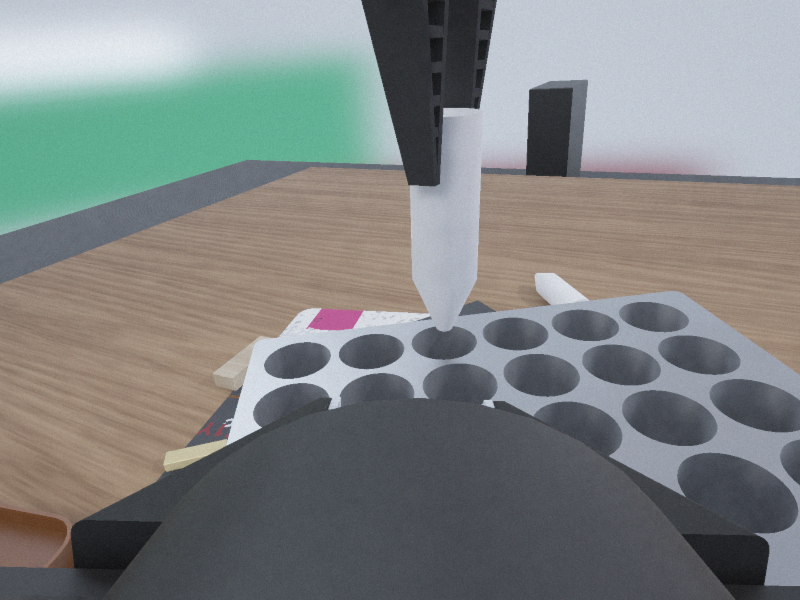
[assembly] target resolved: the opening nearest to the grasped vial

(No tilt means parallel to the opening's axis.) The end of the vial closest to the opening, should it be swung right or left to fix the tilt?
It should be swung right.

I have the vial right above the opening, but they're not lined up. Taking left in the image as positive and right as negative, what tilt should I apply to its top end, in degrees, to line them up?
2°
